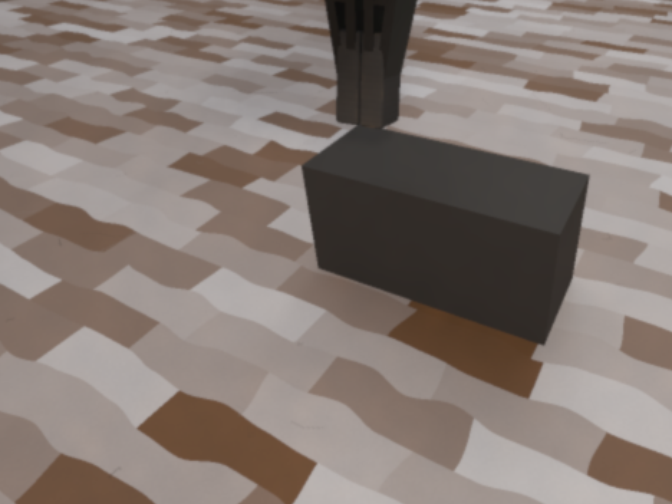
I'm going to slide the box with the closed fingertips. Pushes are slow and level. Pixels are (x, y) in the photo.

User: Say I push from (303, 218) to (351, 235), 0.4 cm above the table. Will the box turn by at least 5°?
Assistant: No.
